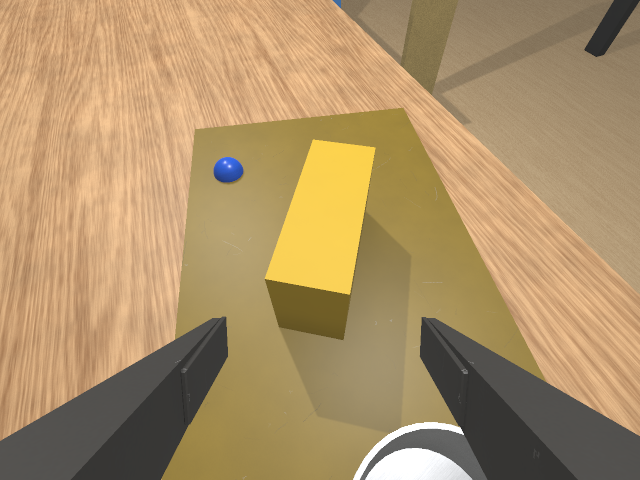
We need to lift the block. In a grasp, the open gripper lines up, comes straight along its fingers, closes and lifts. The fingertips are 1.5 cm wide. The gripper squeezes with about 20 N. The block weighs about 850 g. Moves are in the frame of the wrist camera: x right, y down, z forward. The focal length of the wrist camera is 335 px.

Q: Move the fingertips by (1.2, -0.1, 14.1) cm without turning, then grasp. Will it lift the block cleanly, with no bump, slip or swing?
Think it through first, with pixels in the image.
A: Open fingertips: (293, 282) and (381, 282)
Their height above the table: 7.7 cm
Way in: a finger hits the block at (290, 283).
Answer: No
